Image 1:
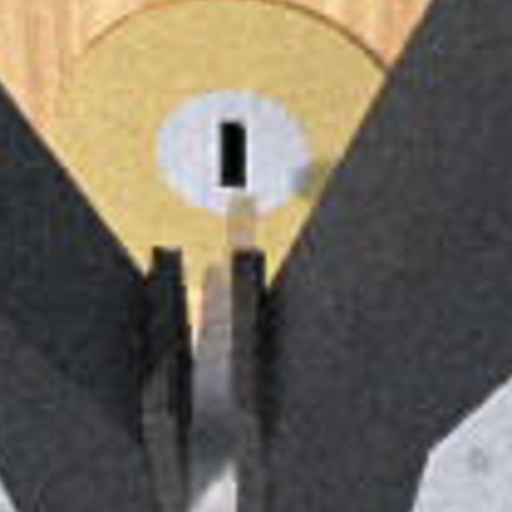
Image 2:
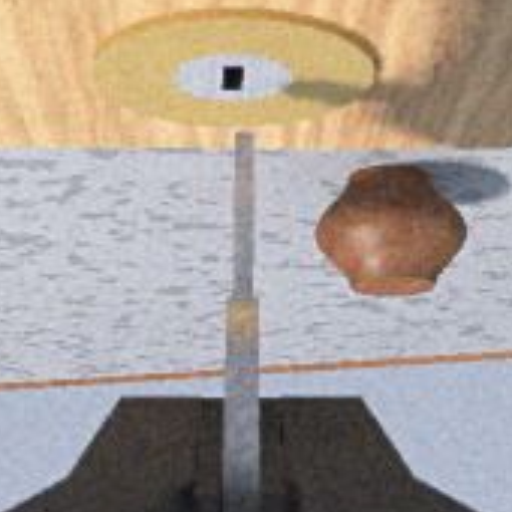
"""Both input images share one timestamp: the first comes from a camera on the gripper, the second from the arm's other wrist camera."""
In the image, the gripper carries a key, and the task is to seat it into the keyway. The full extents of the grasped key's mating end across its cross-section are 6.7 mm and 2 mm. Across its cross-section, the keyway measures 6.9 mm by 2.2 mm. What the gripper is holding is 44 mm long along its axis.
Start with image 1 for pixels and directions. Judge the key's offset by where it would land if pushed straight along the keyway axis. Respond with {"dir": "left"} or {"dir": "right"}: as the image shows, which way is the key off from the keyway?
{"dir": "right"}
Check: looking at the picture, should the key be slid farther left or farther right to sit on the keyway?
Farther left
